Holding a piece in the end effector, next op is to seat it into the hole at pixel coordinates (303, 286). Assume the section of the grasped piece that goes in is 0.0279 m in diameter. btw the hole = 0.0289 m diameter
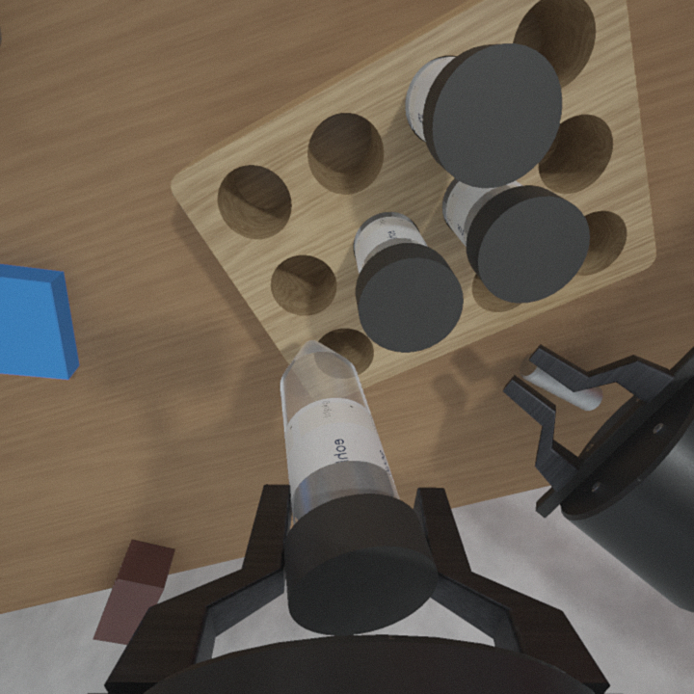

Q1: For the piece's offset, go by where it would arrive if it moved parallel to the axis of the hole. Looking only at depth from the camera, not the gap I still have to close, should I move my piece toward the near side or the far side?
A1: Toward the near side.
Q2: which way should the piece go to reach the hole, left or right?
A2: left
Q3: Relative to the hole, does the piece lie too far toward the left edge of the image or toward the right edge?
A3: It lies too far toward the right edge.
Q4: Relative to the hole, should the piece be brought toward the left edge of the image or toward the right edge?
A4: It should be brought toward the left edge.
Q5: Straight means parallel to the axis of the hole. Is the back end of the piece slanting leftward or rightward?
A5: It slants rightward.
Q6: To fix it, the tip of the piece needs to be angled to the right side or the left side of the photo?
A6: It needs to be angled to the right side.
